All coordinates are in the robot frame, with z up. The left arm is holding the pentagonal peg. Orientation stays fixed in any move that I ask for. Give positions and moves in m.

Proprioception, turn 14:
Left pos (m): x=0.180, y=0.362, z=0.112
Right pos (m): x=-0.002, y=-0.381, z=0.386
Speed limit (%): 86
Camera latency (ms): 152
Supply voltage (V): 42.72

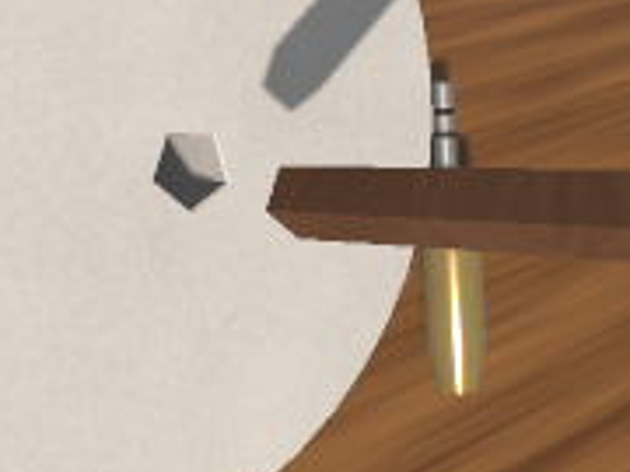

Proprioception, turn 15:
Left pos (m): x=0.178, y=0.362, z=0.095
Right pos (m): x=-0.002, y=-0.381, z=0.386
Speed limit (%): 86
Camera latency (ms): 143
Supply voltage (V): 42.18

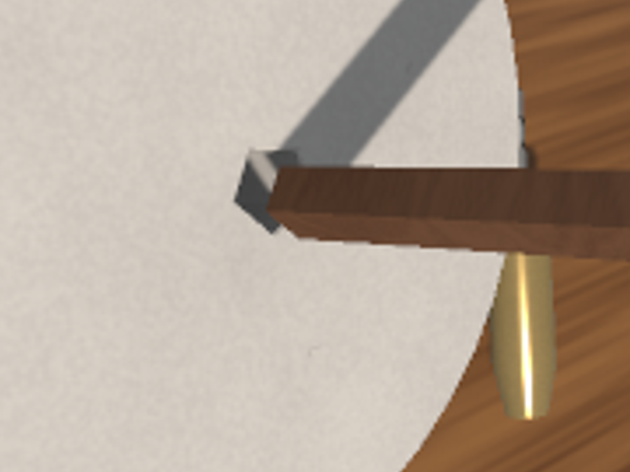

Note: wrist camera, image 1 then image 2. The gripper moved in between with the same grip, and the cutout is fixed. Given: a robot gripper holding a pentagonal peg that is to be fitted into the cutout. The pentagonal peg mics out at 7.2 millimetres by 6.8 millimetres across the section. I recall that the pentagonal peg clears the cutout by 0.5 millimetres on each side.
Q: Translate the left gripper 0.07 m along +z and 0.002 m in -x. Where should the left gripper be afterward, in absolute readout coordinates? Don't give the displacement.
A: x=0.176, y=0.362, z=0.165
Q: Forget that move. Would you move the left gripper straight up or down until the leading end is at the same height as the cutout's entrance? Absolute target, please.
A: x=0.178, y=0.362, z=0.092
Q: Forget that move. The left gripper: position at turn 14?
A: x=0.180, y=0.362, z=0.112
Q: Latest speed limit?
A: 86%
